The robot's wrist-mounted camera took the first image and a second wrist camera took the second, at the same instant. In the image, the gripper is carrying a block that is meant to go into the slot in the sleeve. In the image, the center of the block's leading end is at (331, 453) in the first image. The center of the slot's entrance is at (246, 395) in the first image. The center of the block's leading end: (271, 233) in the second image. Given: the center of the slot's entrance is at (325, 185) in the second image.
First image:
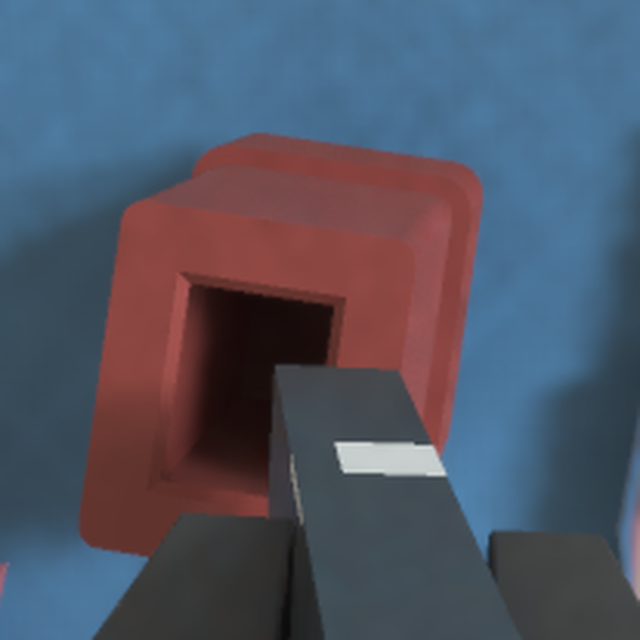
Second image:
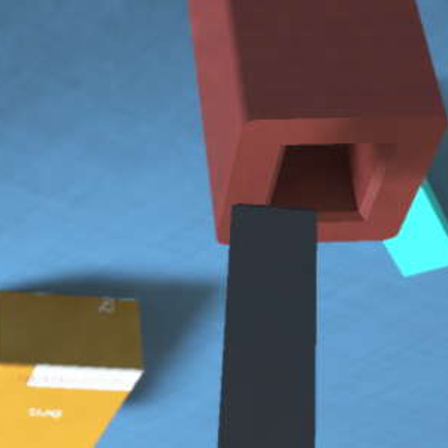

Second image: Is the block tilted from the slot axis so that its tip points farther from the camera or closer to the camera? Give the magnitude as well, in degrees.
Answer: farther, 3°
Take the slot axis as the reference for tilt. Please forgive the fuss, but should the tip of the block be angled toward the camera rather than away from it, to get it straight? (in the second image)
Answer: Yes
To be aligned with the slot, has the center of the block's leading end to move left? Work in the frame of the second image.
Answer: no
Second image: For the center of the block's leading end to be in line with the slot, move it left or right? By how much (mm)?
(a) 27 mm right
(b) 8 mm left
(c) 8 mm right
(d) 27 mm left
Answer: c
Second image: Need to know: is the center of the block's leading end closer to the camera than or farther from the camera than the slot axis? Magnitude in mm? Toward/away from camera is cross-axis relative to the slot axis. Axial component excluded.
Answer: closer, 4 mm
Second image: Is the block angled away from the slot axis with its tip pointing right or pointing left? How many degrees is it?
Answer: right, 9°
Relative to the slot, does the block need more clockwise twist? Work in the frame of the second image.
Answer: Yes.
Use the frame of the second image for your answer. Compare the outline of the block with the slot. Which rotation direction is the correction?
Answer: Clockwise
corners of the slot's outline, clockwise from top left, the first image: (188, 284), (333, 306), (304, 506), (159, 482)
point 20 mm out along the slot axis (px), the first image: (210, 434)
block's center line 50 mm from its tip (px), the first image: (373, 617)
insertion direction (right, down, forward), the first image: [0.08, 0.00, 1.00]
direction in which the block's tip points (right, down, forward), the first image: [-0.08, -0.03, 1.00]
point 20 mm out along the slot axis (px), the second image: (352, 326)
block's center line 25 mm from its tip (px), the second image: (264, 427)
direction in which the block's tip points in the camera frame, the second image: [0.10, -0.77, 0.63]
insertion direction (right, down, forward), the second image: [-0.07, -0.78, 0.62]
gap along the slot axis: 8 mm
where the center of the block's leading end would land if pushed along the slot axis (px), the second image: (262, 177)
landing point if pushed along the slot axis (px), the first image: (341, 436)
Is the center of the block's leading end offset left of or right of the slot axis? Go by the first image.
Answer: right
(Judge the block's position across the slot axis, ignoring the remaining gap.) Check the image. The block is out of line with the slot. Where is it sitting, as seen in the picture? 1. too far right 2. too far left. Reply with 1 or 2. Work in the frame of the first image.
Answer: 1
